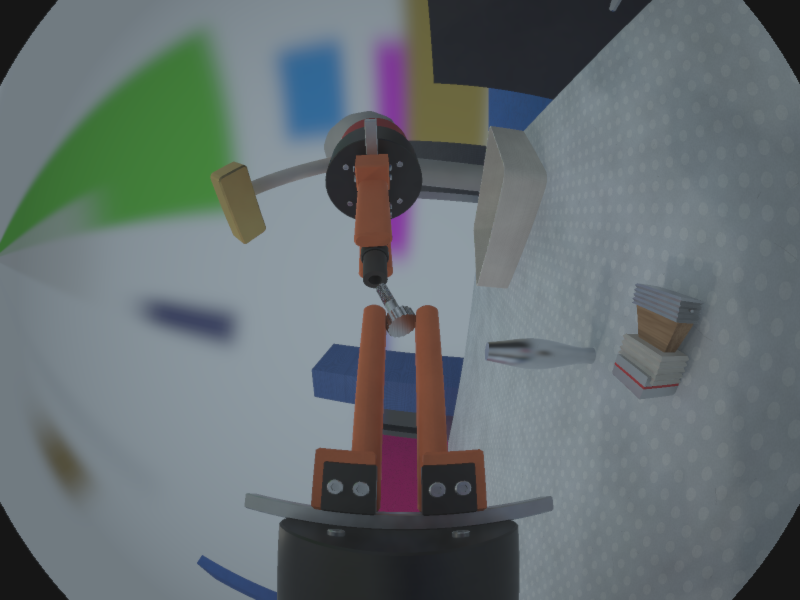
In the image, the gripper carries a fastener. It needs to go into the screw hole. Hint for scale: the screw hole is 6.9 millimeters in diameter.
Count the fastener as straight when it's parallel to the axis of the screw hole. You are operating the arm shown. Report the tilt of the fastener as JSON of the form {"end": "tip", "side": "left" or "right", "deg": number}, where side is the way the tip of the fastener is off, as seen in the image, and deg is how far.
{"end": "tip", "side": "left", "deg": 18.5}

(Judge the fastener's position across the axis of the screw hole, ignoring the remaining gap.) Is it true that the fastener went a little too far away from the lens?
No

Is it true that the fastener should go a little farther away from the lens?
Yes

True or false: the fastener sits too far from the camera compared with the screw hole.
False

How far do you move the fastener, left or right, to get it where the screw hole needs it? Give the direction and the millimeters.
3.0 mm left

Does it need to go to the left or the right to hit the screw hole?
left

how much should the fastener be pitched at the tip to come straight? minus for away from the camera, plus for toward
+7.1°
